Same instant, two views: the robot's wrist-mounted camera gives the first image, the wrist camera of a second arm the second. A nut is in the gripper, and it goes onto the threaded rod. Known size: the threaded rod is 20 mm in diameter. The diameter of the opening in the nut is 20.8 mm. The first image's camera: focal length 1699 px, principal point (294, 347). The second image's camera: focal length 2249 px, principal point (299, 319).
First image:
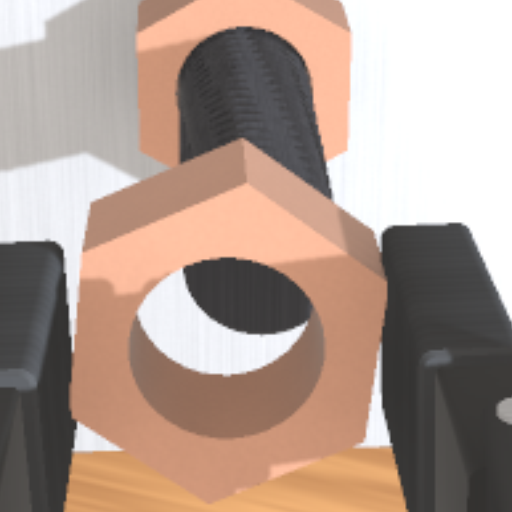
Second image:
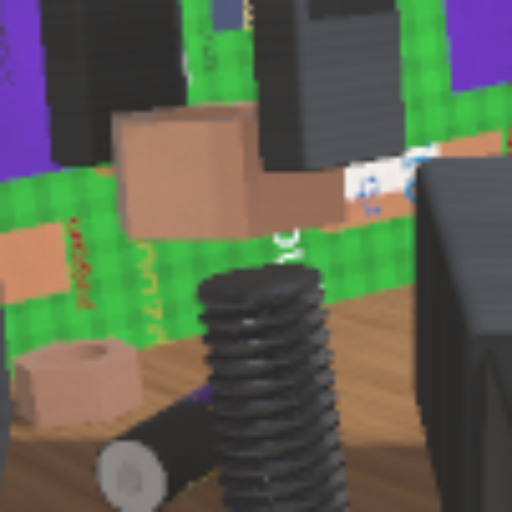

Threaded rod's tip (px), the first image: (263, 265)
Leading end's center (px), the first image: (224, 292)
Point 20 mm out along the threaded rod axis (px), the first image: (271, 342)
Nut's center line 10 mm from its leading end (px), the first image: (226, 325)
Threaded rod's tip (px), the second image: (258, 278)
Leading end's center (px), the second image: (230, 225)
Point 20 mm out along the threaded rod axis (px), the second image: (242, 145)
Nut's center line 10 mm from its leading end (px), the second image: (226, 158)
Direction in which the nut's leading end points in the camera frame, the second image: [0.06, 0.98, 0.17]
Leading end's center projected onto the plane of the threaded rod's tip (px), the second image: (237, 275)
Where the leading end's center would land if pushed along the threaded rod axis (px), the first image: (222, 263)
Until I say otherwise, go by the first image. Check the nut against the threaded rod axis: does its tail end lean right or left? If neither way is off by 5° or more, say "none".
none
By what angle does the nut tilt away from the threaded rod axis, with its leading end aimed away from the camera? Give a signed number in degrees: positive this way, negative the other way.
5
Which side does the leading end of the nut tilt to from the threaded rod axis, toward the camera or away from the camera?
Away
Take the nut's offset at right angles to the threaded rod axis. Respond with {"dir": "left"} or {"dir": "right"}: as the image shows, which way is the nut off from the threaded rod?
{"dir": "left"}
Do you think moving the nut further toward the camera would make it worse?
Yes
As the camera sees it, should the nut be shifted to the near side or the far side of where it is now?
the far side
